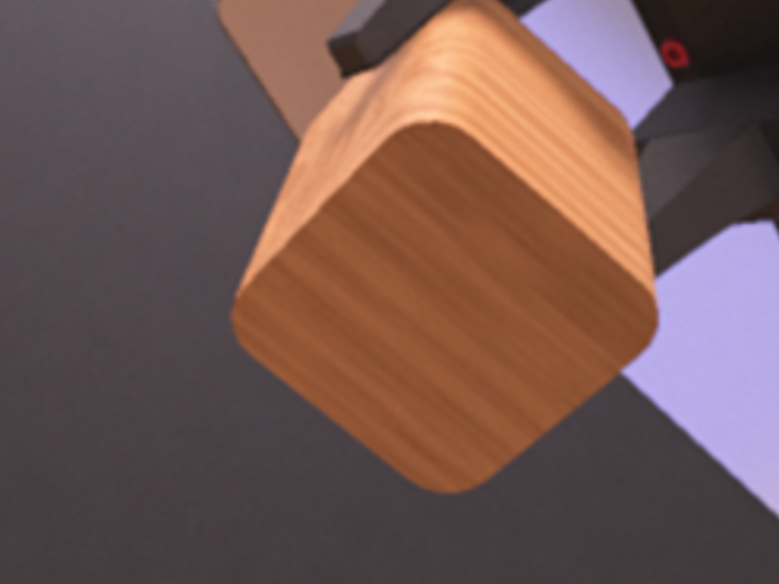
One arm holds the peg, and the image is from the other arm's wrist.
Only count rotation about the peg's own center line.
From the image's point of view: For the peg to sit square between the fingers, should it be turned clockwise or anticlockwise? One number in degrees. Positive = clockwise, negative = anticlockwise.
19
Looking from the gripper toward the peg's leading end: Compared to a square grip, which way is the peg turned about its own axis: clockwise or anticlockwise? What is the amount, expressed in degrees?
Clockwise, 19°
